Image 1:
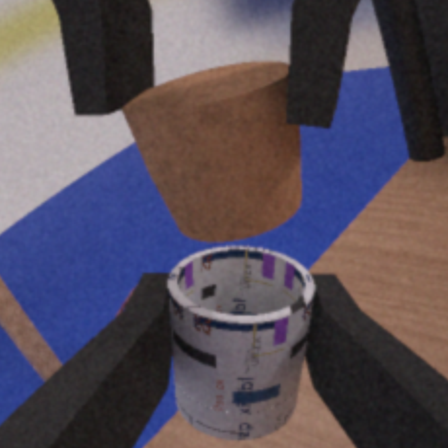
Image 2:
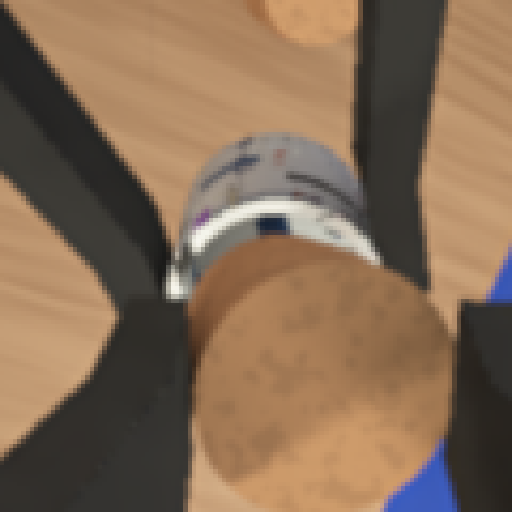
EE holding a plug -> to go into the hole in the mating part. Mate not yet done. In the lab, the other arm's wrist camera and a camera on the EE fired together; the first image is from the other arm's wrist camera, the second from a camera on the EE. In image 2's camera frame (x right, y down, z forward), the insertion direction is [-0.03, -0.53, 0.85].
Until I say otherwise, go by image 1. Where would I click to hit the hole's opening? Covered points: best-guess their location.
(241,278)

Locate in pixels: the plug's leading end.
(238,207)

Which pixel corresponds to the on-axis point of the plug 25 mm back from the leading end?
(211,103)

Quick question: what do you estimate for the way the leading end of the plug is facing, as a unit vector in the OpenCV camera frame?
[0.25, 0.72, 0.64]

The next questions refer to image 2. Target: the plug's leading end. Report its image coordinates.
(277,325)

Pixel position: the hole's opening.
(277,303)

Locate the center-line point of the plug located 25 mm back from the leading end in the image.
(321,383)

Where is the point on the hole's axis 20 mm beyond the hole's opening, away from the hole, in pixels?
(278,356)

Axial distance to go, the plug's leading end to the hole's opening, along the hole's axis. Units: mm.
23 mm

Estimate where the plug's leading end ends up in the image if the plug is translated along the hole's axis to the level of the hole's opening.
(276,267)

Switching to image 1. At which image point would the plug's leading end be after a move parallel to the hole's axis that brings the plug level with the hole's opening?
(235,291)

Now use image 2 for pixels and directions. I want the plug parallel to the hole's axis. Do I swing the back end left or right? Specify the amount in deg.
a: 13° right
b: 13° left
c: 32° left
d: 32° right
b

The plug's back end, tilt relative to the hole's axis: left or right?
Right

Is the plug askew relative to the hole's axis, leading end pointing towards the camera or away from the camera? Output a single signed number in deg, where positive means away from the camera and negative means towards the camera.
8

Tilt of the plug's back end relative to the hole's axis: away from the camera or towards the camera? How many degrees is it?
Towards, 8°

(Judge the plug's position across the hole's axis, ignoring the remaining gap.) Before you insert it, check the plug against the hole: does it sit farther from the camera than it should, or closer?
Closer

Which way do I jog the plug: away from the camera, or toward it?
away
